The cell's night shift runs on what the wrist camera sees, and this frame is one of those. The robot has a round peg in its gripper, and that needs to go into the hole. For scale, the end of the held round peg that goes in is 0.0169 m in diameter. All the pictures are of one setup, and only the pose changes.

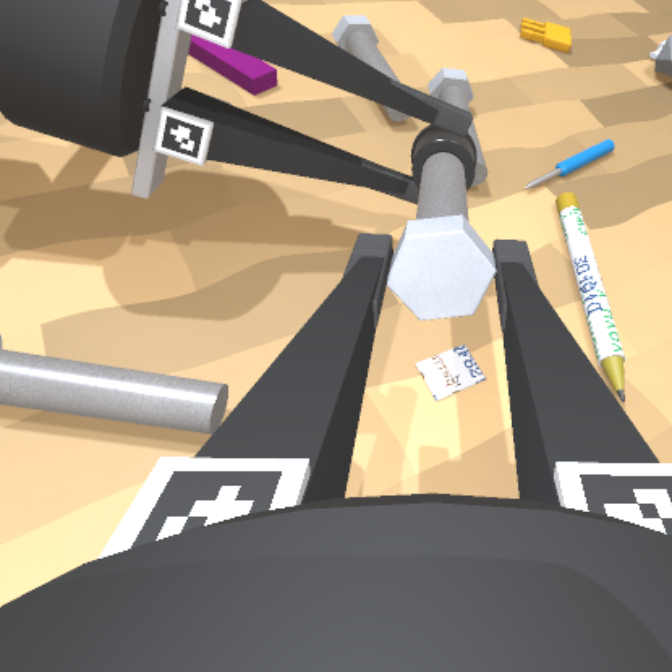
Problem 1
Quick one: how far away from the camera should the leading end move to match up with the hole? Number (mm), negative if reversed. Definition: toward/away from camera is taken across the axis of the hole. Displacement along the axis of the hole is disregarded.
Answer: 0
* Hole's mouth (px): (443, 171)

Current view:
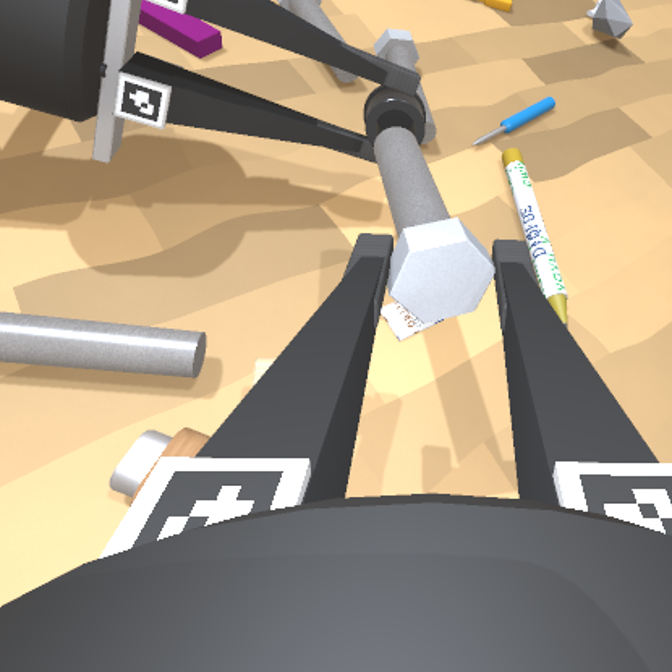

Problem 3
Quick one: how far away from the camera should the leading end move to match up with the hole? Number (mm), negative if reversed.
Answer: 3
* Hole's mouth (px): (395, 129)
